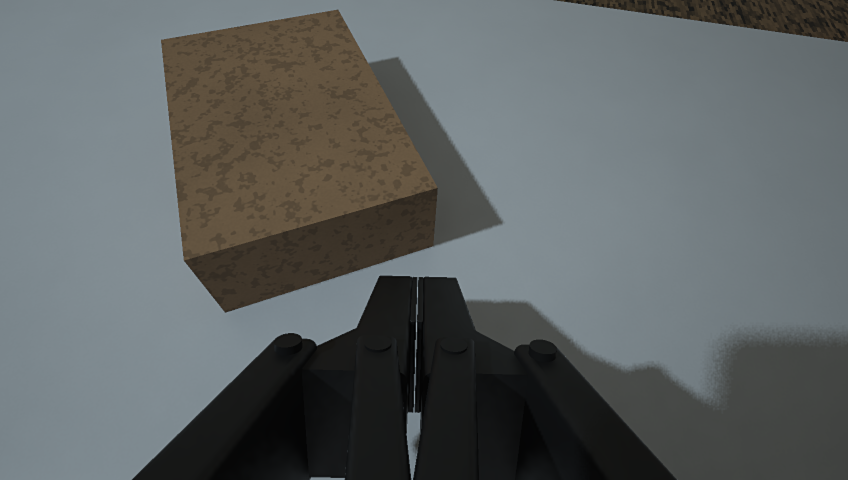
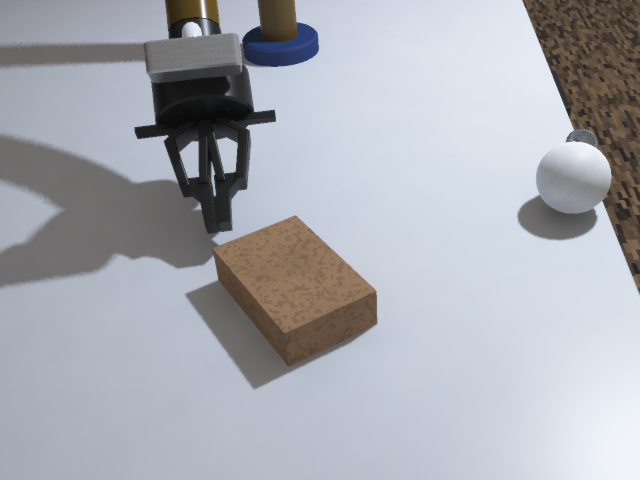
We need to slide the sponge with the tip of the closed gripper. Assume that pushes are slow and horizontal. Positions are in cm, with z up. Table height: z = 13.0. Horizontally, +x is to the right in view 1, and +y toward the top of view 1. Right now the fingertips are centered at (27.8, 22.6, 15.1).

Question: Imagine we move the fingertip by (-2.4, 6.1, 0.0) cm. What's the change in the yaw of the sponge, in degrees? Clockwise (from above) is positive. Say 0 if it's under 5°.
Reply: -8
